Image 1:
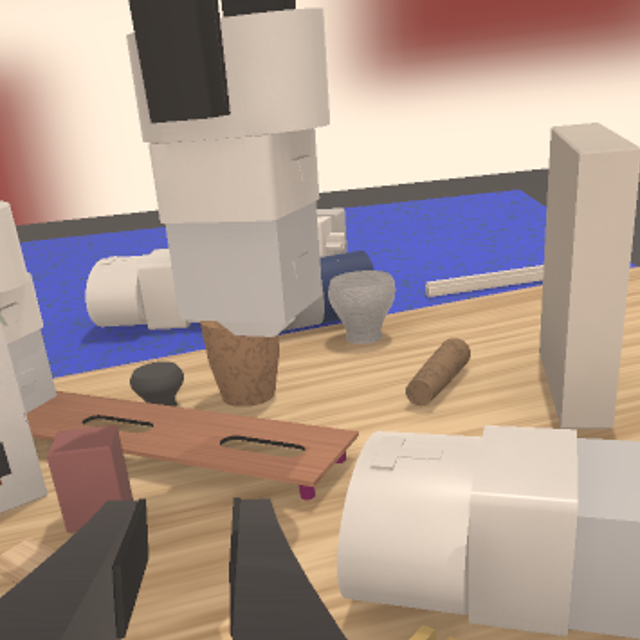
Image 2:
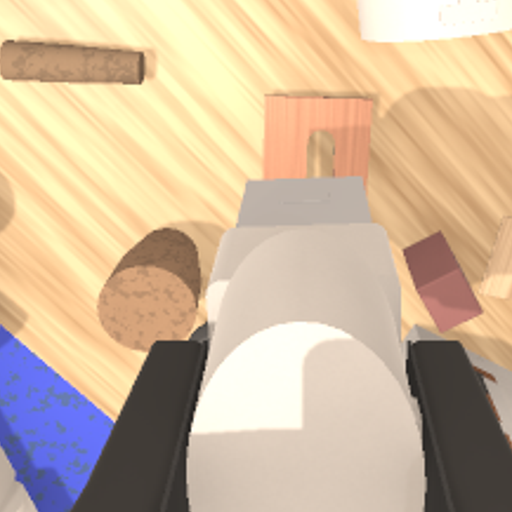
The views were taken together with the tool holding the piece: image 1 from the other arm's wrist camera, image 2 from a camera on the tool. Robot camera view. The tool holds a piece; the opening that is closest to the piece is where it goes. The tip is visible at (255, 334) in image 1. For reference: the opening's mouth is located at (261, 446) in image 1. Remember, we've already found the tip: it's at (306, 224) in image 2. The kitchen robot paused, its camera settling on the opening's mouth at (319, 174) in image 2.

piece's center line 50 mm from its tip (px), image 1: (237, 172)
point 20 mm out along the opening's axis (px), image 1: (254, 391)
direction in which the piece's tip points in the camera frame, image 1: [0.10, 0.90, 0.42]
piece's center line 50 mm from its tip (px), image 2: (306, 331)
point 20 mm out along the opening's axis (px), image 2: (322, 198)
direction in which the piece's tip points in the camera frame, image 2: [0.00, -0.27, 0.96]
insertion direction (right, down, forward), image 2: [-0.02, -0.27, 0.96]
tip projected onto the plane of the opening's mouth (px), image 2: (304, 175)
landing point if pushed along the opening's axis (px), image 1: (268, 439)

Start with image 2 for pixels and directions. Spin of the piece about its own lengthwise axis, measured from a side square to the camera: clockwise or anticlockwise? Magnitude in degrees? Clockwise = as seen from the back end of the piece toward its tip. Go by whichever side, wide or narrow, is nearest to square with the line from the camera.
anticlockwise, 2°

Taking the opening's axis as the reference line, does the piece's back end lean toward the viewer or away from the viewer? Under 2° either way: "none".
none

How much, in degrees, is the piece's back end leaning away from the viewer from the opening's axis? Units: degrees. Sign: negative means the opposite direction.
0

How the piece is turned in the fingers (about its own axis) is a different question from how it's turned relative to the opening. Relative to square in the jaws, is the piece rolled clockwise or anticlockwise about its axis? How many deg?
anticlockwise, 2°

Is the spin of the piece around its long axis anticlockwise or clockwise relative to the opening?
anticlockwise

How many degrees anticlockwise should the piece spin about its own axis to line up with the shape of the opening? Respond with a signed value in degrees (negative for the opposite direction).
-4

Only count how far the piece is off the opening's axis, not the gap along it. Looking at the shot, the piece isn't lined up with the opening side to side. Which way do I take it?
Right

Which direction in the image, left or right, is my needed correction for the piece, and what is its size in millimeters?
Right, 5.2 mm

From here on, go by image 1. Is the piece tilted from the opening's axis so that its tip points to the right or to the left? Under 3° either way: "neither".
neither
